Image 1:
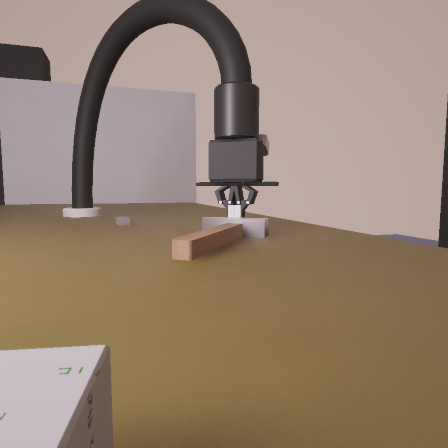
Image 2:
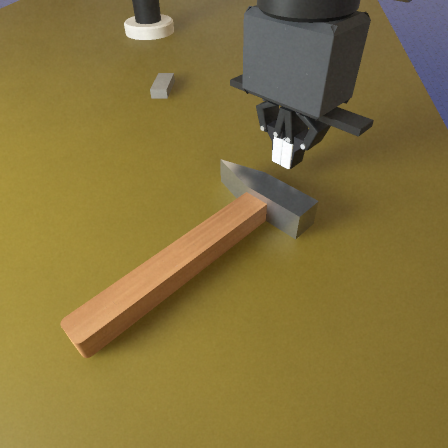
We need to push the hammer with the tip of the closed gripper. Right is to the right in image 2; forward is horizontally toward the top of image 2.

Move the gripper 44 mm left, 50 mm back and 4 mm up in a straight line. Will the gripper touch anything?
Yes.
